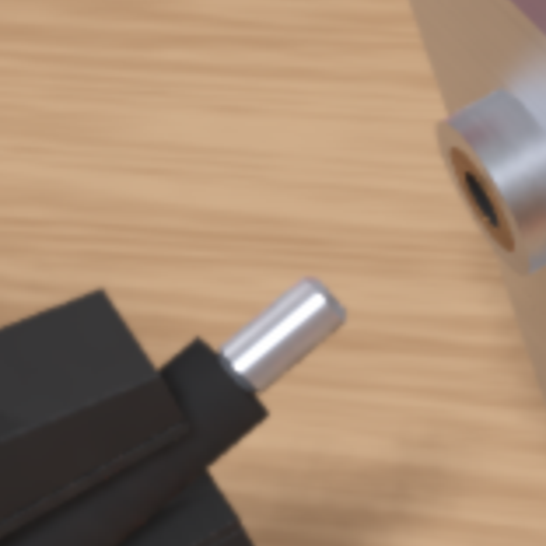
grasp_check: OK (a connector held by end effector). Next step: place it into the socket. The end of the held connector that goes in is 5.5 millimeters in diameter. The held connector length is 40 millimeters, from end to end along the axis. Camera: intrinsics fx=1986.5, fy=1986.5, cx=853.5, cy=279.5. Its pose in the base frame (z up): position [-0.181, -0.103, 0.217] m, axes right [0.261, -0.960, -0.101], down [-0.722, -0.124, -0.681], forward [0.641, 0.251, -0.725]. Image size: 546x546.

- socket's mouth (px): [482, 199]
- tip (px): [331, 293]
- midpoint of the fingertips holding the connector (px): [186, 430]
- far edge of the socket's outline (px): [476, 202]
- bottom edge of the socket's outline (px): [498, 228]
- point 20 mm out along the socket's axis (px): [281, 309]
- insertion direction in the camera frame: [0.80, -0.49, 0.35]
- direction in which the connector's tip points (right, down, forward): [0.73, -0.66, 0.18]
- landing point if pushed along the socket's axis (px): [481, 211]
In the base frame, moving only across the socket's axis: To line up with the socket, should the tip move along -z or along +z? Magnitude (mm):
2.7 mm +z
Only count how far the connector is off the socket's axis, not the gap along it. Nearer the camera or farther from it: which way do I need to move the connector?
Nearer the camera.
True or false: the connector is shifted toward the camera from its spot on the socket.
False
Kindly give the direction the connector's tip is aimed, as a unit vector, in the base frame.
[0.78, -0.58, 0.24]
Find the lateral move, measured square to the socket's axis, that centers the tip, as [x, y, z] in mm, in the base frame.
[-0.9, -1.2, 2.7]
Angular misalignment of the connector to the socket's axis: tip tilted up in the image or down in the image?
up
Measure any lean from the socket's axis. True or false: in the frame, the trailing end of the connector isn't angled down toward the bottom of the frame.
False
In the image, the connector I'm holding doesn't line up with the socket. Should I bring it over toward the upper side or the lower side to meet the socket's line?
upper
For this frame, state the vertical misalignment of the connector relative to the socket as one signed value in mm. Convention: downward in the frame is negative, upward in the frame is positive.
-0.9 mm
